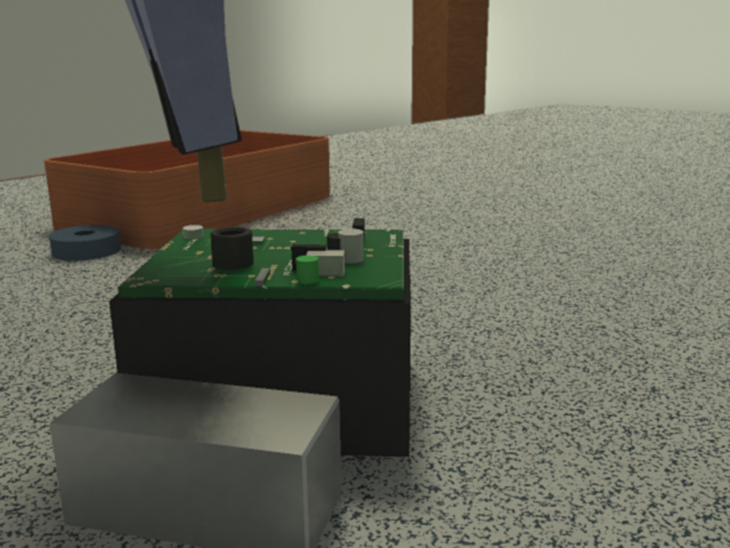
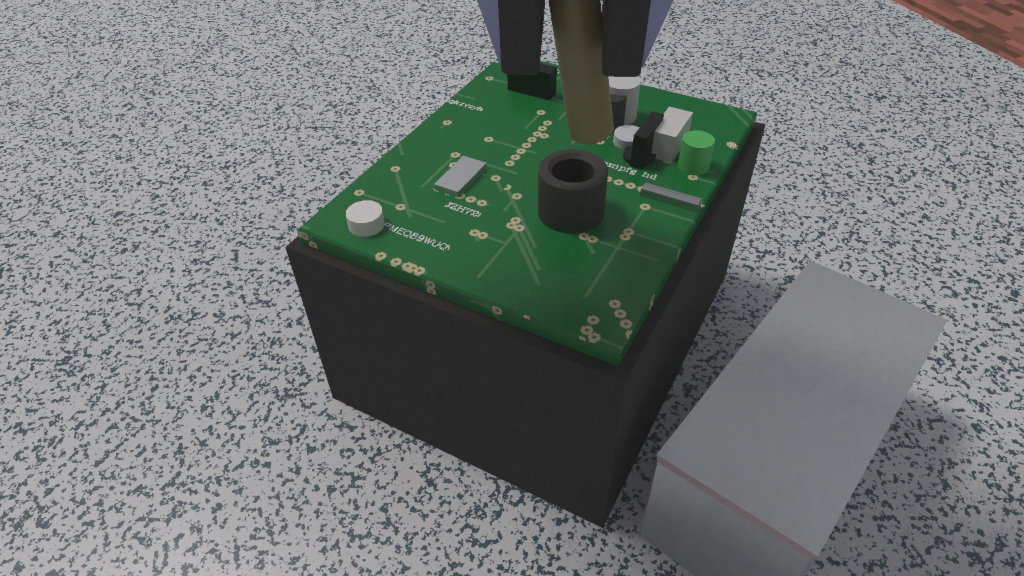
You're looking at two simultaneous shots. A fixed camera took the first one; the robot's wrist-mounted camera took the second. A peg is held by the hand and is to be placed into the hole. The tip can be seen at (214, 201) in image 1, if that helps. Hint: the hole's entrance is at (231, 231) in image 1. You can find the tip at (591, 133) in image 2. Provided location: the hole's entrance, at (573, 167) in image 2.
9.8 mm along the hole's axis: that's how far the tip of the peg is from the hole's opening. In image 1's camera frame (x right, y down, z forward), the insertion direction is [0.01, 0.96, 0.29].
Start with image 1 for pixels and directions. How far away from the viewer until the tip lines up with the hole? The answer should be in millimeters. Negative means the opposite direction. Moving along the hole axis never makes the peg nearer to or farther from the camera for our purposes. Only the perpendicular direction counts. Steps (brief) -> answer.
Image 1: tip at (214, 201), hole at (231, 231)
Image 2: tip at (591, 133), hole at (573, 167)
Let g be the gap along the axis, d the offset away from image 1's camera, and s the offset to the right in image 1
s ≈ -4.1 mm
In image 1 it looks 8.6 mm out along the axis: 0.97 g + 0.24 d = 8.6
In image 2 it looks 2.7 mm across the axis (right is positive): -0.99 d + 0.16 s = 2.7
Solving: g = 9.7 mm, d = -3.4 mm
Answer: 3.4
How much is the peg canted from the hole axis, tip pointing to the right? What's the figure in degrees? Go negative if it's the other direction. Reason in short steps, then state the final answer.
Tip at (214, 201)
10 mm back along its center line: (210, 165)
If it were straight, that would be at (212, 166)
The difference has a component of 1.2 px to the left
At about 3.64 px/mm, that's 1.2 / 3.64 = 0.3 mm
Its top leans asin(0.3 / 10) = 2° that way, so its tip points to the right
Answer: 2
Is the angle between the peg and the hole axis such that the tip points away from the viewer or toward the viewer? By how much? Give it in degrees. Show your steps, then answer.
Tip at (214, 201)
10 mm back along its center line: (210, 165)
If it were straight, that would be at (212, 166)
The difference has a component of 1.0 px away from the viewer
At about 0.57 px/mm, that's 1.0 / 0.57 = 1.8 mm
Its top leans asin(1.8 / 10) = 10° that way, so its tip points toward the viewer
Answer: 10° toward
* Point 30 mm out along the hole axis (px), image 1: (224, 127)
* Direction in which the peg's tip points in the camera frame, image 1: [0.07, 0.99, 0.14]
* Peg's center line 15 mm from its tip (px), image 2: (580, 45)
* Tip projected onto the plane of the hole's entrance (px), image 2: (588, 183)
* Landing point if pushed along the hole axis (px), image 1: (216, 235)
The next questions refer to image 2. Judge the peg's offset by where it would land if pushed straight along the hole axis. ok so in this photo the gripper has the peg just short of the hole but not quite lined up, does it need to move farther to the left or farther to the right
farther to the left
